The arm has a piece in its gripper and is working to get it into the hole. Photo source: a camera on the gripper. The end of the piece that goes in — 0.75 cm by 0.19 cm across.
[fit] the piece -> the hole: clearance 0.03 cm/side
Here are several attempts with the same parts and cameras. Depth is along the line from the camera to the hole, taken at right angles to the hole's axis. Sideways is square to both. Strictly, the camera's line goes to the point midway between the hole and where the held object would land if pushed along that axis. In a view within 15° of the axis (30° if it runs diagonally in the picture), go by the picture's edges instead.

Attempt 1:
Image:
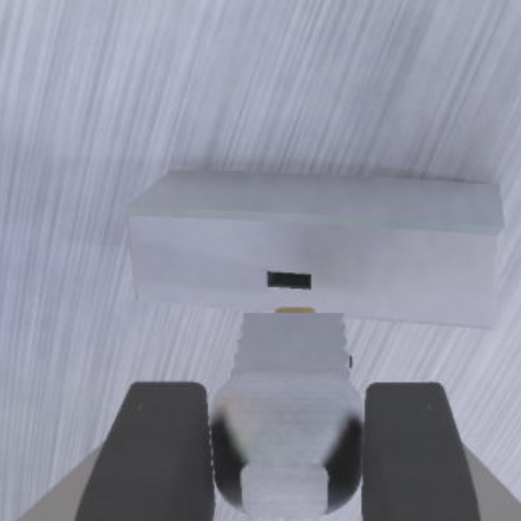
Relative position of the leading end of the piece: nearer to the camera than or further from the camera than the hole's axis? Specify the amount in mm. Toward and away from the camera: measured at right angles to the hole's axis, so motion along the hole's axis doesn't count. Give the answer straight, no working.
1.0 mm further
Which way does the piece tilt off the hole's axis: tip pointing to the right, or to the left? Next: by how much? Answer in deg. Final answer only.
8° left
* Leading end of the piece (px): (295, 311)
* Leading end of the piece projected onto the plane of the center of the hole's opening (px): (304, 293)

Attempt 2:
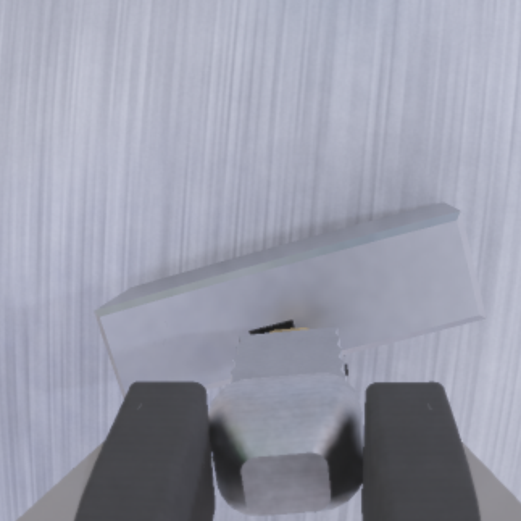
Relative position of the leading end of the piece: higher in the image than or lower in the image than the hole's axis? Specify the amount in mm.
0.8 mm higher
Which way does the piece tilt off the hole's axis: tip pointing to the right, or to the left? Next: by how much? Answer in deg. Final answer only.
4° left
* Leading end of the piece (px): (290, 332)
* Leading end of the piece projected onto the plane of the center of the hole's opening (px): (291, 329)

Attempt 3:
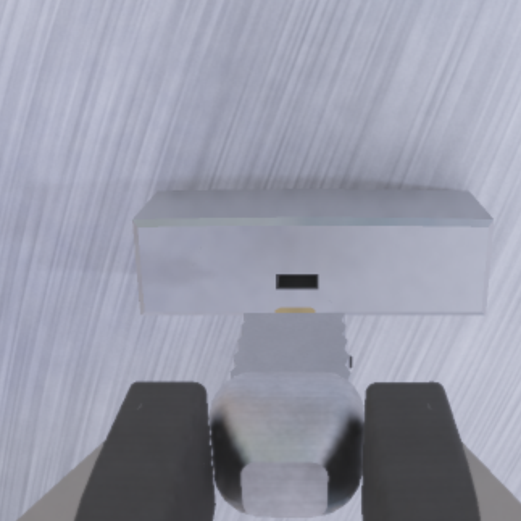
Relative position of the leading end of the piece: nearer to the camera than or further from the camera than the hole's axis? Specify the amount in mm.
0.0 mm
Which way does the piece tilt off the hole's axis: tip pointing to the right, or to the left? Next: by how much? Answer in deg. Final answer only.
0°
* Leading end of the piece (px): (295, 311)
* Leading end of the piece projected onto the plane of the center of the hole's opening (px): (297, 281)

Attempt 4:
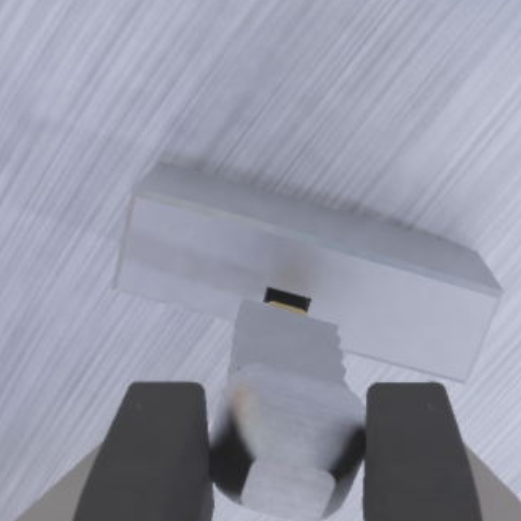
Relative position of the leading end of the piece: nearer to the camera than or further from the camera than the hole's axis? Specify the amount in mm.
0.1 mm nearer
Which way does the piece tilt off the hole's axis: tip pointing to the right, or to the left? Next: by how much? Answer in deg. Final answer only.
2° left
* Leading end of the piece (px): (286, 309)
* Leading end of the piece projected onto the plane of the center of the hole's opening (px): (287, 299)

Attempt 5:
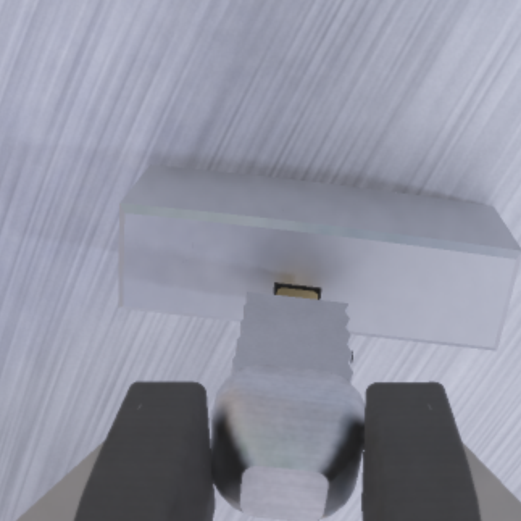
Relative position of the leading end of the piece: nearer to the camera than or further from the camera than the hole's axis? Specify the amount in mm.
0.1 mm nearer
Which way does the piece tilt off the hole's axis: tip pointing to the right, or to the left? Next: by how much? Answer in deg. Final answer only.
0°
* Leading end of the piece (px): (297, 293)
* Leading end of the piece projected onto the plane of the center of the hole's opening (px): (297, 292)
